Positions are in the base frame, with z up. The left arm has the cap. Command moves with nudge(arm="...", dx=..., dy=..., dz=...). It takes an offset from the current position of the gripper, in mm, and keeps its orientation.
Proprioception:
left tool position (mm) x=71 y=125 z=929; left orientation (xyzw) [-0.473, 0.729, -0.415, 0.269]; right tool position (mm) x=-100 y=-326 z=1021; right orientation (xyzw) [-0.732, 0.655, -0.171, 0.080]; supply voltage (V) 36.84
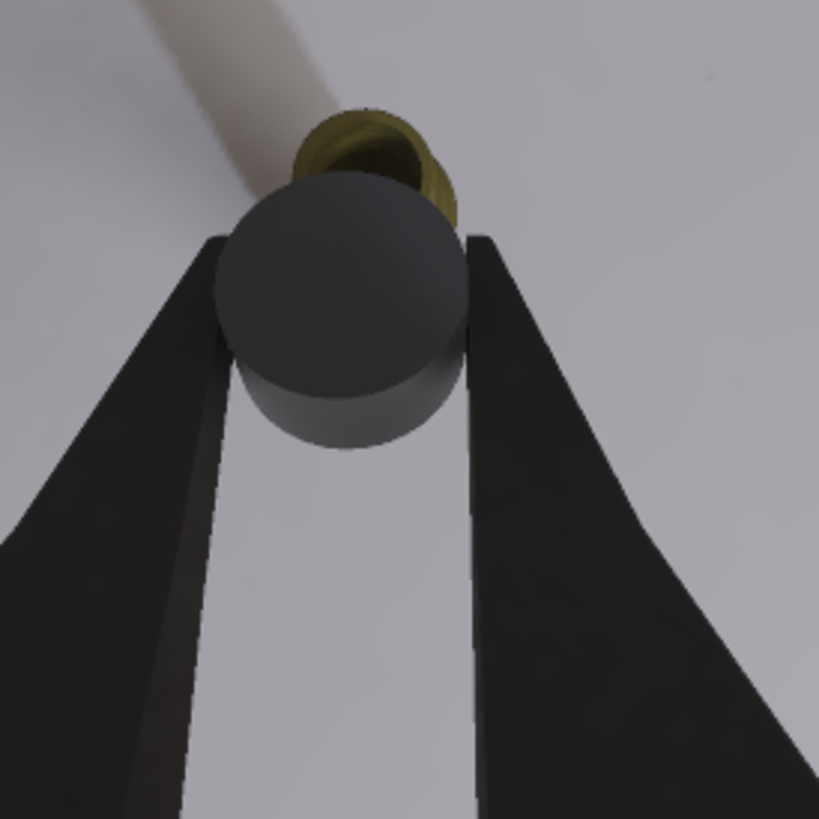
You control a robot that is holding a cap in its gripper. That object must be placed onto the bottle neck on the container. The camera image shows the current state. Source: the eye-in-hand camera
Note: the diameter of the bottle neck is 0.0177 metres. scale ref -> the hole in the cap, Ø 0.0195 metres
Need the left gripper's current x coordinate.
71
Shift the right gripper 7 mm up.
nudge(arm="right", dx=0, dy=0, dz=7)
